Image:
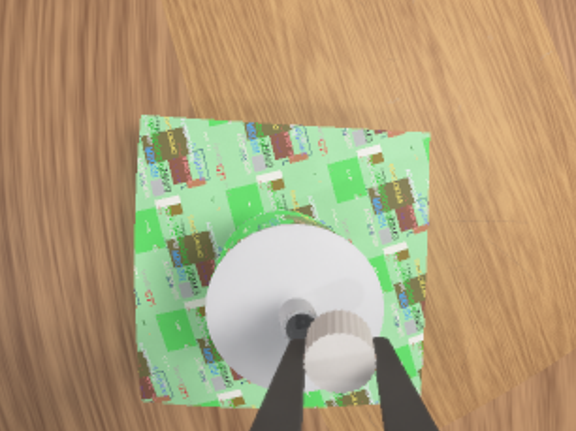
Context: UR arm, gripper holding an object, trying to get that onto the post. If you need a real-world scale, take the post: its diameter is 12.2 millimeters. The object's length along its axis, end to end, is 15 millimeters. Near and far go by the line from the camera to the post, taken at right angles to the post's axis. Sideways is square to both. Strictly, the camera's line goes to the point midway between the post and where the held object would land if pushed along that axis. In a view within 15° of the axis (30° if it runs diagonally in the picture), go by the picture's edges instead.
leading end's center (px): [339, 338]
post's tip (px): [301, 328]
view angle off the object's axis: 26.1 degrees
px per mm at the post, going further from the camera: 3.1
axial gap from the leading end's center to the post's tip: 14 mm
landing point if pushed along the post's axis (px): [331, 324]

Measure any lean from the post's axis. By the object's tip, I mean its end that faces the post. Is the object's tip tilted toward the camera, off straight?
Yes.

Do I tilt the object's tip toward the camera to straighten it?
No.

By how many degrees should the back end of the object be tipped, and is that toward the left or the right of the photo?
11.4°, toward the right.

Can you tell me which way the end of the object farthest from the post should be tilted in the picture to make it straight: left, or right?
Right
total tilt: 11.9 degrees
